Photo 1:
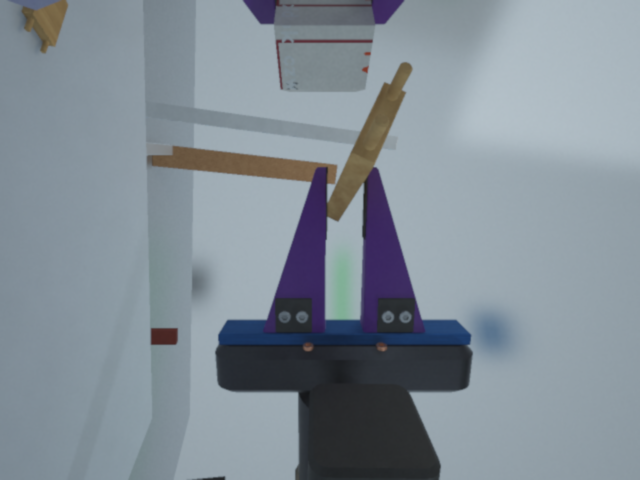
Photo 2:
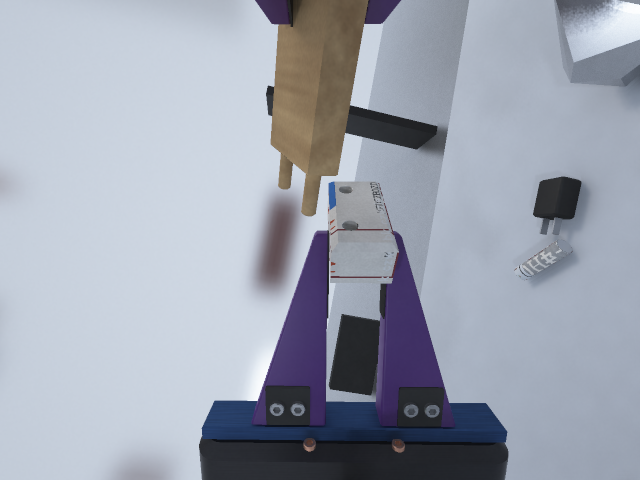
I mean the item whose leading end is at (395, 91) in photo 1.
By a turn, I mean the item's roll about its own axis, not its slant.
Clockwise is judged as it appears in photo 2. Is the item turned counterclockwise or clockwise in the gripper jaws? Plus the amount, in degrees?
counterclockwise, 24 degrees
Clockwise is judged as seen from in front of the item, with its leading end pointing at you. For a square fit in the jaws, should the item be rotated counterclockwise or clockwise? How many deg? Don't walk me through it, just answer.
counterclockwise, 24 degrees
